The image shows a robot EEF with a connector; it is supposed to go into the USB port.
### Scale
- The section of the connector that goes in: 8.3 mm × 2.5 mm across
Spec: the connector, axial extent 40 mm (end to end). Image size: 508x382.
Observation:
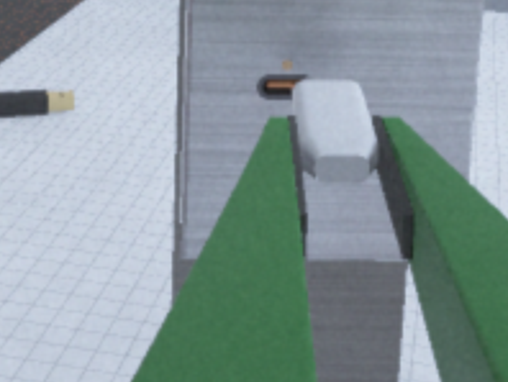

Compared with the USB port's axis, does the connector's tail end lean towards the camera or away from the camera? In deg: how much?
4 deg towards
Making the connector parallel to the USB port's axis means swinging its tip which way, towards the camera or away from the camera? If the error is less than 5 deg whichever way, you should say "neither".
neither
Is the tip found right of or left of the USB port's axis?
Right
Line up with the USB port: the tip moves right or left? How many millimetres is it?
6.7 mm left
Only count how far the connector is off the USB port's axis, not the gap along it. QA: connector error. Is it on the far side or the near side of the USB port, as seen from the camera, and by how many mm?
Near side, 1.6 mm
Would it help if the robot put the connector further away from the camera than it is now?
Yes
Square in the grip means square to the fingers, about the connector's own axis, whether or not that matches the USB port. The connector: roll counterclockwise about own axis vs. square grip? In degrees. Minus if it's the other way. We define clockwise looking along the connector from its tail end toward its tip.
0
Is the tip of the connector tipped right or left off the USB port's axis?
Right
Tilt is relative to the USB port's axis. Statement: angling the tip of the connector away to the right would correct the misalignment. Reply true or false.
false
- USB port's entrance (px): (286, 87)
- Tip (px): (324, 84)
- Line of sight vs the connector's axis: 18 deg
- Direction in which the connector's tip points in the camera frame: [0.00, -0.16, 0.99]
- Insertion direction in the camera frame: [-0.05, -0.21, 0.98]
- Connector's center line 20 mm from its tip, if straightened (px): (338, 128)
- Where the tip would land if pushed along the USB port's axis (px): (319, 69)
